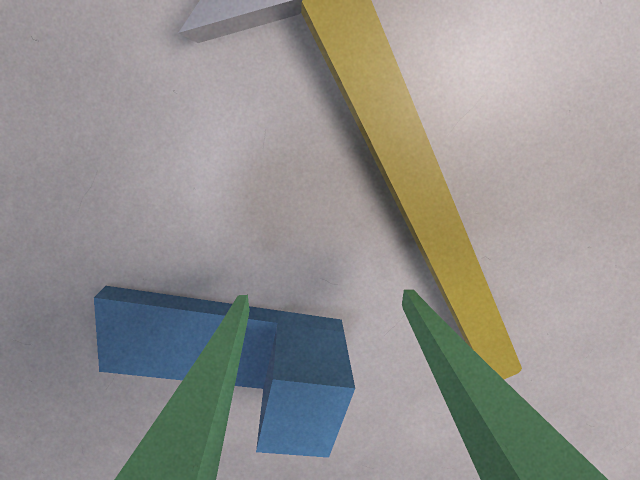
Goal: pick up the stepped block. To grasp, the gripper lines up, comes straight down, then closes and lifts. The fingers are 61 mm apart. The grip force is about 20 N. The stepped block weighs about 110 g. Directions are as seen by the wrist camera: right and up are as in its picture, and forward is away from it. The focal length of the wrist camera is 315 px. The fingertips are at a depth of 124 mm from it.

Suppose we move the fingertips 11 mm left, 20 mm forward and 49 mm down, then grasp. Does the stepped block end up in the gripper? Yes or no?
Yes

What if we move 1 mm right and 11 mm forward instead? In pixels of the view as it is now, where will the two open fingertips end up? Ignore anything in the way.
(257, 297) and (398, 292)
